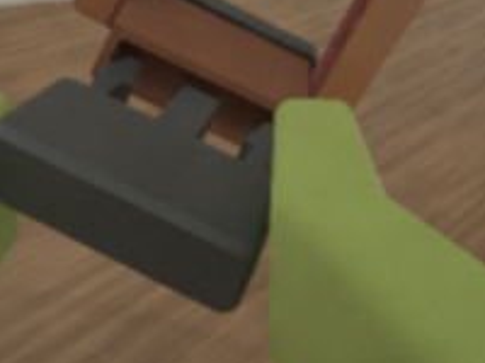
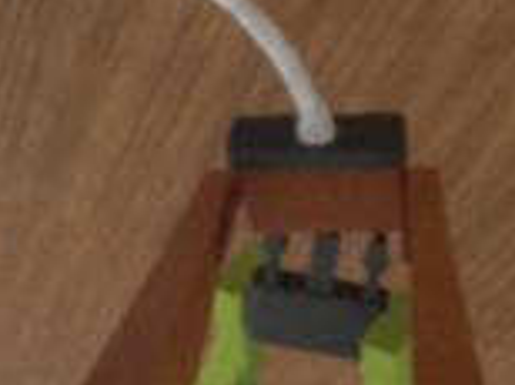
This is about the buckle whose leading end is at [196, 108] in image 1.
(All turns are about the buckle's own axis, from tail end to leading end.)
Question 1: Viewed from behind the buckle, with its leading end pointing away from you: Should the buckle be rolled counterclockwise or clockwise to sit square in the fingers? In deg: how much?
Counterclockwise, 22 degrees
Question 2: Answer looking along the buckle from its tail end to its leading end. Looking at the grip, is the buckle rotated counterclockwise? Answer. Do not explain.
No
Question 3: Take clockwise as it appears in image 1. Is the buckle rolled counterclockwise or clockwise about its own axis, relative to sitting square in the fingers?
Clockwise
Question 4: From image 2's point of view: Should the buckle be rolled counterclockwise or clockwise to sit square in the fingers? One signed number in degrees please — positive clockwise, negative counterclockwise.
22
